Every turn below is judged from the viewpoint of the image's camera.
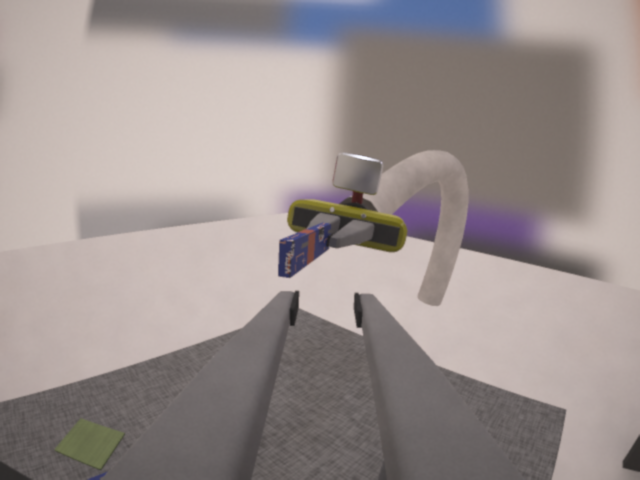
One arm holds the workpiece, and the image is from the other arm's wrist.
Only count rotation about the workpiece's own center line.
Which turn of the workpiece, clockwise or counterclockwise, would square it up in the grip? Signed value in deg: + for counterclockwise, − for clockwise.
-6.1

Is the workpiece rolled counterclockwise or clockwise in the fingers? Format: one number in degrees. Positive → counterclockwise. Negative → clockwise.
6.1
